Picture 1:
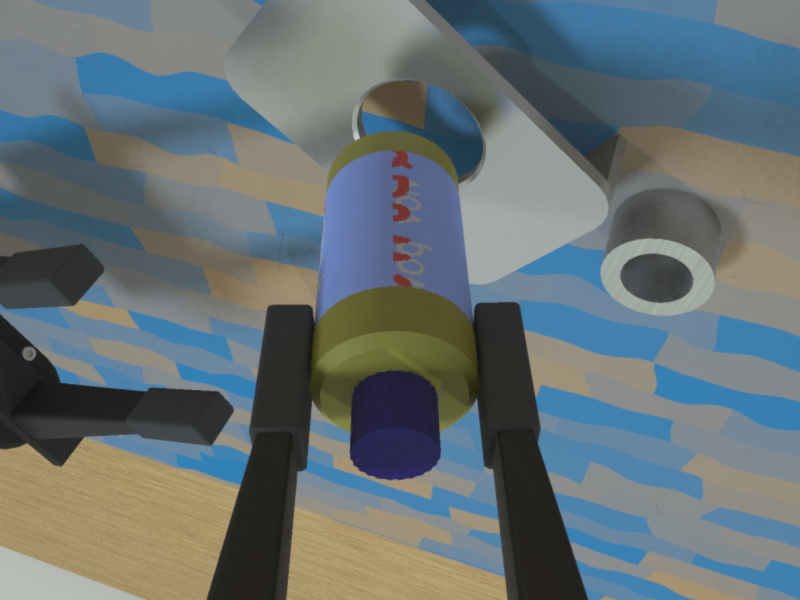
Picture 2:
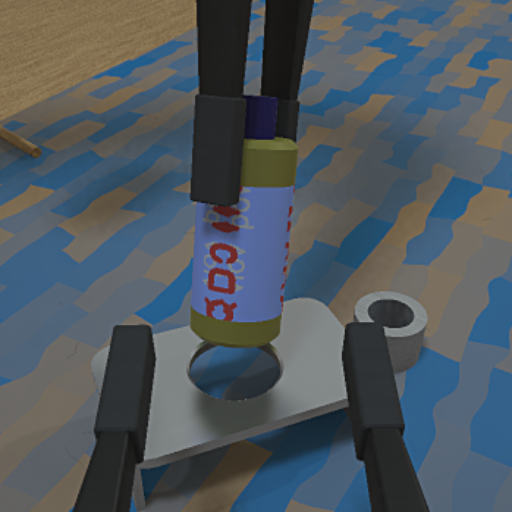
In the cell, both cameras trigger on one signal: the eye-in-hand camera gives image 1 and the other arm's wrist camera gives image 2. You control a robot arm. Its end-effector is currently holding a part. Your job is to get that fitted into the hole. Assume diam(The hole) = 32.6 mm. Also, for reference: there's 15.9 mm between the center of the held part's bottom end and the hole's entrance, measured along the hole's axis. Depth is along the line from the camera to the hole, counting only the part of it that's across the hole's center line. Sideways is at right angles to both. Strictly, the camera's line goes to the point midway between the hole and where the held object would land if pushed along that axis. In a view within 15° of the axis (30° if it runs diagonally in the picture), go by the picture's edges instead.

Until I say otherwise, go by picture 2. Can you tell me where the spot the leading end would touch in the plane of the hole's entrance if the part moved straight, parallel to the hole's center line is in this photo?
[234, 367]
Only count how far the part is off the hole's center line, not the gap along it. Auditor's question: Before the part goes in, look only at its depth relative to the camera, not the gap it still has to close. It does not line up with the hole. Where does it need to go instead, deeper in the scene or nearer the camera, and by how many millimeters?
Deeper in the scene, 1 mm
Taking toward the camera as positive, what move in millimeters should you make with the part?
-1 mm
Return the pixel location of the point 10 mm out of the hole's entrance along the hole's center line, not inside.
[234, 344]
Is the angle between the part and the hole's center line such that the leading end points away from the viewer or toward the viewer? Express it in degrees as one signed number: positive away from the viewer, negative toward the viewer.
-20
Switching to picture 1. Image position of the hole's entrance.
[417, 140]
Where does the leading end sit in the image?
[392, 182]
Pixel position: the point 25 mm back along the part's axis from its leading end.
[393, 252]
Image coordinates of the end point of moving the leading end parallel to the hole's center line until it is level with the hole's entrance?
[413, 140]
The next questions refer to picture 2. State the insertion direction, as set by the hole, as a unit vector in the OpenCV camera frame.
[-0.02, 0.77, 0.64]
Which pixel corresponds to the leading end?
[234, 333]
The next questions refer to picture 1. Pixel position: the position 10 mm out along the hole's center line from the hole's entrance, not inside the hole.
[404, 165]
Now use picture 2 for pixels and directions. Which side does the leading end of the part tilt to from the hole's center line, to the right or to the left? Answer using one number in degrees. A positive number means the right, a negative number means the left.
-4
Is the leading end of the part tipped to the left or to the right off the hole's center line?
left
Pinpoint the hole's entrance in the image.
[234, 365]
